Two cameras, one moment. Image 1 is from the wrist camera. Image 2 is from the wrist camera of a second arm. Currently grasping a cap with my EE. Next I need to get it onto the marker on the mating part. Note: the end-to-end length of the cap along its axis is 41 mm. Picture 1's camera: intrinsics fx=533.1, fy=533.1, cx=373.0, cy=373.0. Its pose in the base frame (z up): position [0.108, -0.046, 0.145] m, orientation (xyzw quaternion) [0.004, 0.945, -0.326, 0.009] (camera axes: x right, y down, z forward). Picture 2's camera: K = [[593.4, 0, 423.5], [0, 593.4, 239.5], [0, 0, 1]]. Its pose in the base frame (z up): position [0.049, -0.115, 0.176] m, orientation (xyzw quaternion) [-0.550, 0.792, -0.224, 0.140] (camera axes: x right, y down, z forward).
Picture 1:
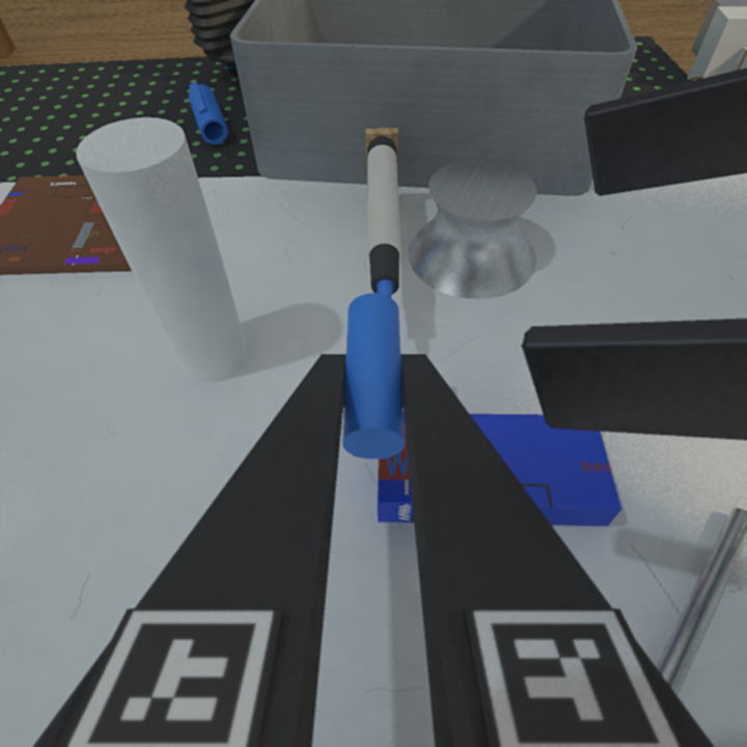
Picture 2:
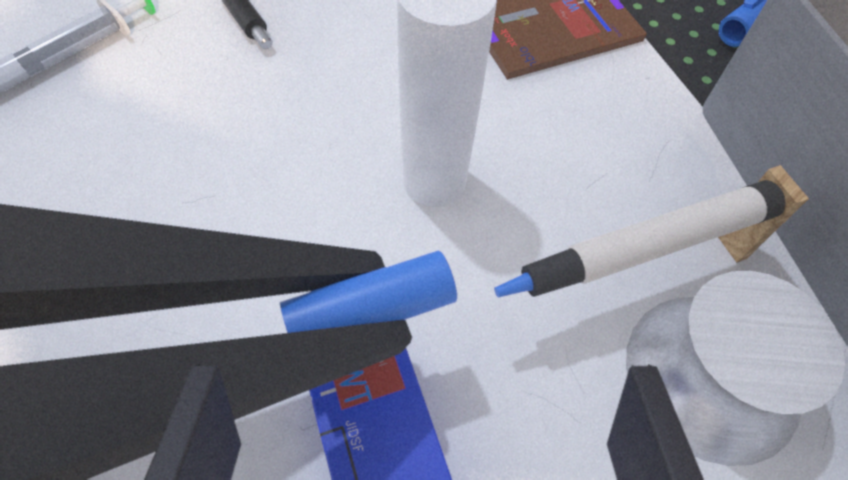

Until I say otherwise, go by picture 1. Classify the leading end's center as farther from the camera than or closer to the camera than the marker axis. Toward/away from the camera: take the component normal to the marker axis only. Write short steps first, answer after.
Picture 1: leading end at x=373, y=310, marker at x=385, y=308
Picture 2: leading end at x=447, y=276, marker at x=496, y=292
Let g be the gap along the axis, d the offset away from picture 1's camera, and s the offset to the right in picture 1
s ≈ -3.5 mm
In picture 1 it looks 0.7 mm out along the axis: 0.71 g + 0.71 d + 0.01 s = 0.7
In picture 2 it looks 10.2 mm out along the axis: 0.96 g + 0.27 d - 0.1 s = 10.2
Solving: g = 13.9 mm, d = -12.8 mm
So: Closer
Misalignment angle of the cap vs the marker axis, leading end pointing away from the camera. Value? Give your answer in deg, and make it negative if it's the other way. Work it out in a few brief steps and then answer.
If it were straight, the cap would be seen about 45° from end-on
It's seen about 46° from end-on
Its tail end leans 46 - 45 = 1° farther from the camera, so its leading end points closer to the camera
So: -1
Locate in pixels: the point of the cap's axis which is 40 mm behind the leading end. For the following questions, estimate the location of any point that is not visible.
x=373, y=440
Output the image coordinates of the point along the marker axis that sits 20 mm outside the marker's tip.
x=386, y=358
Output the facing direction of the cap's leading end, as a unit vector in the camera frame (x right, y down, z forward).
[0.00, -0.80, 0.60]
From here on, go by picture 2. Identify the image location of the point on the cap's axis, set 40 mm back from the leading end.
x=292, y=328
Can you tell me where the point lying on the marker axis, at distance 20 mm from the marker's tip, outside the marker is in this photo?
x=427, y=316
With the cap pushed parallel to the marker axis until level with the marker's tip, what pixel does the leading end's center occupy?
x=497, y=259
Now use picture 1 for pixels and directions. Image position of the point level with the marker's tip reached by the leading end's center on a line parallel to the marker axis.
x=373, y=276
